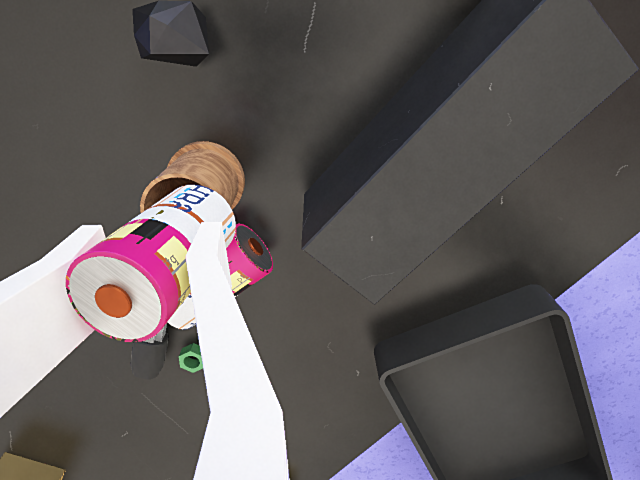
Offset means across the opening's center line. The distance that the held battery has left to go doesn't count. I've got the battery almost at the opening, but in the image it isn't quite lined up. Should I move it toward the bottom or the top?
top

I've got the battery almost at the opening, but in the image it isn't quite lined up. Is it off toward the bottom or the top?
bottom

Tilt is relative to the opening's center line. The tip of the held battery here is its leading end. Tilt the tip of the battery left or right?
Left

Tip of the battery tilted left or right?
Right

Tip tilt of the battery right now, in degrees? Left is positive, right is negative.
-10°

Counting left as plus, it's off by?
-7.4 mm
